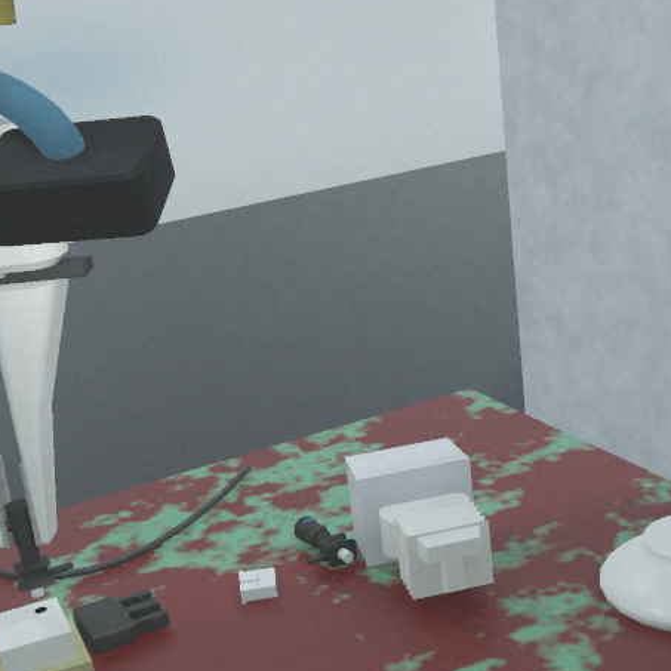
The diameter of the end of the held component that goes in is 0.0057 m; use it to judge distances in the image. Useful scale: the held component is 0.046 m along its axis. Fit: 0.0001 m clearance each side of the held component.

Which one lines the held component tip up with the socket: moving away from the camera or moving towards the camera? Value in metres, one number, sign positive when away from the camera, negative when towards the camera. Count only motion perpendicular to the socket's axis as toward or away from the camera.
-0.0012
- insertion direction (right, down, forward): [0.12, 0.94, 0.32]
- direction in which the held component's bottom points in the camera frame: [0.12, 0.94, 0.32]
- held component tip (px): [38, 595]
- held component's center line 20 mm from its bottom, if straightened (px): [30, 556]
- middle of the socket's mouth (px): [40, 610]
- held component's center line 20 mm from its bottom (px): [30, 556]
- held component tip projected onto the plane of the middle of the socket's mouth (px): [41, 608]
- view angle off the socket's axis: 64°
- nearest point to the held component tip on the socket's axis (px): [37, 596]
